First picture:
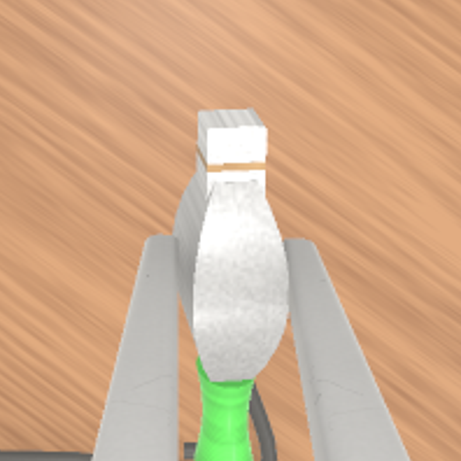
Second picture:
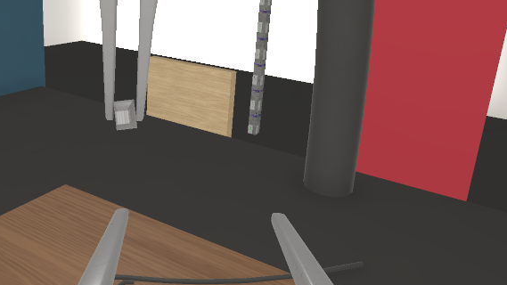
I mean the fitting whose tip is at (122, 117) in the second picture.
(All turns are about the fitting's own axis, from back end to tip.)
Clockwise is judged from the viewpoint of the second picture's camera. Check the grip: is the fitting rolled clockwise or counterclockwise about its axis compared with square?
counterclockwise
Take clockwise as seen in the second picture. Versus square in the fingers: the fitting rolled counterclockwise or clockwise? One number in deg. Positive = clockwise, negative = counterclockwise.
-9
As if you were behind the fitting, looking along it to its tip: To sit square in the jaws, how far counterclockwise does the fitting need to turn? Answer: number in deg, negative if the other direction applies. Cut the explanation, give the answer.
9
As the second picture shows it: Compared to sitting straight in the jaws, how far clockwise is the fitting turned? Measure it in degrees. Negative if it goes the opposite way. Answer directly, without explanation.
-9
